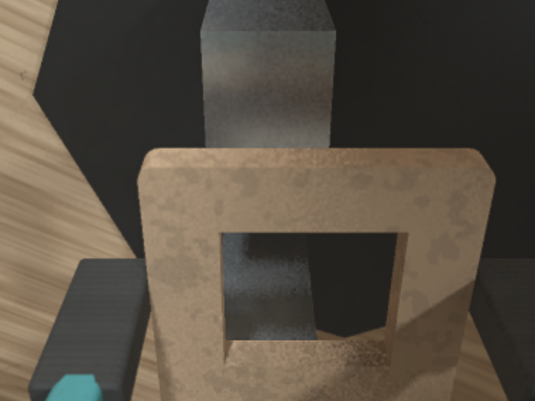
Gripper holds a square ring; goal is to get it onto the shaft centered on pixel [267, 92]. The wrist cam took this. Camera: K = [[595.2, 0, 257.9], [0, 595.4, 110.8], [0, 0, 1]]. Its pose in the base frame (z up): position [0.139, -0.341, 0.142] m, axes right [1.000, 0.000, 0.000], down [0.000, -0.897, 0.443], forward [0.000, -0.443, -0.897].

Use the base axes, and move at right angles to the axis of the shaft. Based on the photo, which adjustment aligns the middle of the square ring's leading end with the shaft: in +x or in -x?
-x
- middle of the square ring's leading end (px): (307, 279)
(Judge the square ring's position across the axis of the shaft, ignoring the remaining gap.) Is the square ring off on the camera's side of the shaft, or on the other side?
the other side
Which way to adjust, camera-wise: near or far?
Near.
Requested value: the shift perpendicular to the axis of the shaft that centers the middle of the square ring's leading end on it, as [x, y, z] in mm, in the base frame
[-5.9, 25.0, 0.0]
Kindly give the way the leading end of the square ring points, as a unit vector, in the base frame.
[0.00, 0.00, -1.00]
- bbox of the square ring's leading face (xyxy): [143, 147, 484, 384]
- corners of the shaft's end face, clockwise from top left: (200, 31), (336, 31), (329, 148), (205, 148)
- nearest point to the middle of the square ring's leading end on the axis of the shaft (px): (269, 130)
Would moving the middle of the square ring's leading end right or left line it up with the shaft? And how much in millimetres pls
left, 3.7 mm
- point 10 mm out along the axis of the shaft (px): (268, 124)
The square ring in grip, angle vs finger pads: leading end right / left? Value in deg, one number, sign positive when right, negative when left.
0
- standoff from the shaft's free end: 11.8 mm
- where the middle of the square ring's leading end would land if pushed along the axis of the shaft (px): (302, 229)
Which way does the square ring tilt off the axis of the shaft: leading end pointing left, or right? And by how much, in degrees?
0 deg
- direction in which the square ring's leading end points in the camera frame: [0.00, -0.44, 0.90]
